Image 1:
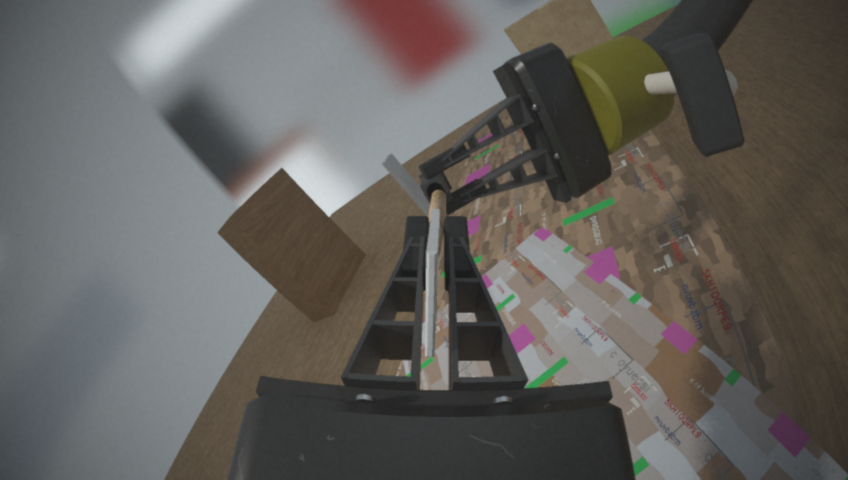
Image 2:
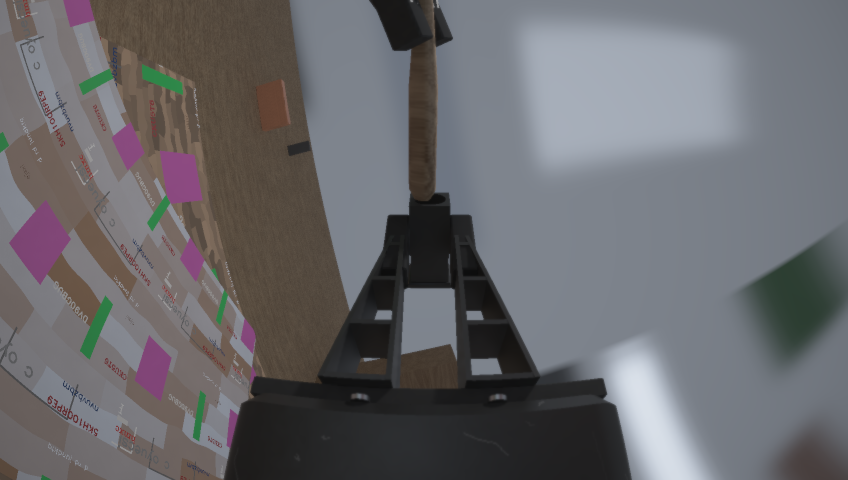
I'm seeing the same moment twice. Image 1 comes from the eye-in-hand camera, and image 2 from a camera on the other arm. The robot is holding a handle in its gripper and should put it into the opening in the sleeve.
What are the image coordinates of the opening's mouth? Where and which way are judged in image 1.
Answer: (436,193)

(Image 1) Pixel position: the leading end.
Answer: (438,197)

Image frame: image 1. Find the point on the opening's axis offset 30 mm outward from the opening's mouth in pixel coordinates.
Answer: (437,205)

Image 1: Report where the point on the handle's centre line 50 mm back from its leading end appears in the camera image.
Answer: (437,222)

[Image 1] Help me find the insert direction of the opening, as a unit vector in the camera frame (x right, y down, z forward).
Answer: [0.02, -0.33, 0.94]

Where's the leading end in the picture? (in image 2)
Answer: (422,198)

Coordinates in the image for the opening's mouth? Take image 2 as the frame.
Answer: (429,198)

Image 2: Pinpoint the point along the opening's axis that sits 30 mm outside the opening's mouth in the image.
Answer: (429,123)

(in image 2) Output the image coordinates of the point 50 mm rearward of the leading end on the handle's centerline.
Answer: (423,68)

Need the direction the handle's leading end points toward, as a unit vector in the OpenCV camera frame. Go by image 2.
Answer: [-0.01, 0.87, 0.49]

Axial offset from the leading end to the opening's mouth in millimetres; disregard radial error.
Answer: 0.2 mm

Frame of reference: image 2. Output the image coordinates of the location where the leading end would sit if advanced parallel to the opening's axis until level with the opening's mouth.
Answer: (422,198)

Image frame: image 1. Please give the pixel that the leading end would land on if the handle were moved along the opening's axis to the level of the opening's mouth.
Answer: (438,197)

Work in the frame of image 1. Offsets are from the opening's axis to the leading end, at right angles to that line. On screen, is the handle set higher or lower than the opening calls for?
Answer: lower

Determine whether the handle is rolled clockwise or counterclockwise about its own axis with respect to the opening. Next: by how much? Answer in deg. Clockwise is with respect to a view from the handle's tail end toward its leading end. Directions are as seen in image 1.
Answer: Clockwise, 29 deg

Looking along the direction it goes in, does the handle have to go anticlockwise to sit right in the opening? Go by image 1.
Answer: Yes

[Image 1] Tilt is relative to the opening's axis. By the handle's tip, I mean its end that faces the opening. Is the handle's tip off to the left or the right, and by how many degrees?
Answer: The right, 2°

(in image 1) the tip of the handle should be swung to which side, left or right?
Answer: left

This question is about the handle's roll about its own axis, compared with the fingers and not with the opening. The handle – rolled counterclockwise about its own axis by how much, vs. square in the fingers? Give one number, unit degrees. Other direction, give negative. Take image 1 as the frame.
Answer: -1
